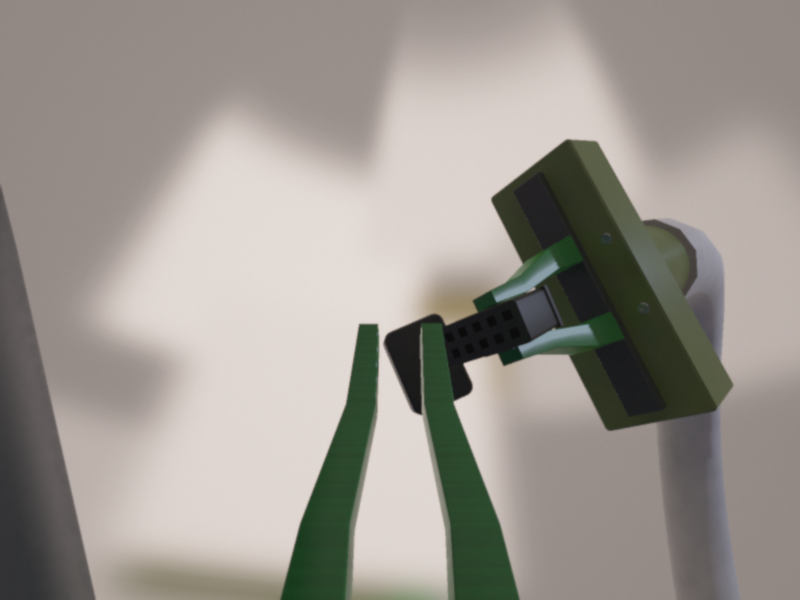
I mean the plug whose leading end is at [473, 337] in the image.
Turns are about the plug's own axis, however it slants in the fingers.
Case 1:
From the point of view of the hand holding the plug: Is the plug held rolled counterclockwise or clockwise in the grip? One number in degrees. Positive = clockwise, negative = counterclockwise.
-4
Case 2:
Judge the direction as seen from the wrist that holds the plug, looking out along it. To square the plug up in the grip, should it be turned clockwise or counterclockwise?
clockwise
